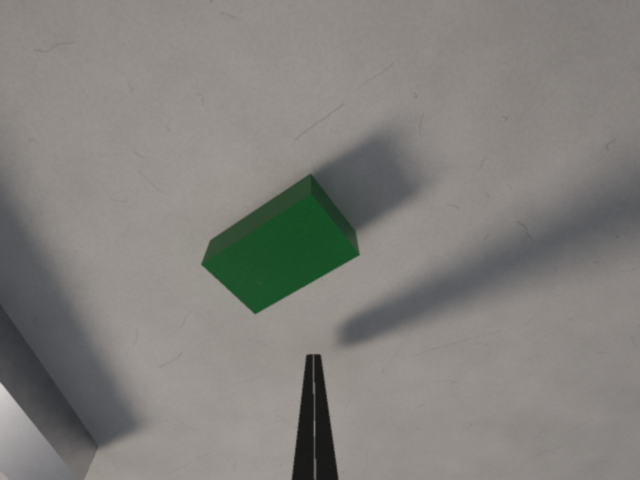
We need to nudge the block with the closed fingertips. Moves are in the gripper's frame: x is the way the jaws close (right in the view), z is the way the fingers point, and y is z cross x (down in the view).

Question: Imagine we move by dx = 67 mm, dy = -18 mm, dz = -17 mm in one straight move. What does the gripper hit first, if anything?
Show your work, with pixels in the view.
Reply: Path of the gripper's tip: (313, 364) to (575, 366)
Height above the table: 6 mm to 23 mm
Nothing is in the way.
Answer: Nothing

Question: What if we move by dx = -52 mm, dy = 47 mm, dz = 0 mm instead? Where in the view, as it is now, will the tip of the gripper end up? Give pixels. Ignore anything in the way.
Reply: (174, 451)

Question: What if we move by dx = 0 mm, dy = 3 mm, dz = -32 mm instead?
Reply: (315, 475)

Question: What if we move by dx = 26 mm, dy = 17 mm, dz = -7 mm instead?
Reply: (395, 415)

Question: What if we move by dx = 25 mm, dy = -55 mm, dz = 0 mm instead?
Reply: (414, 207)
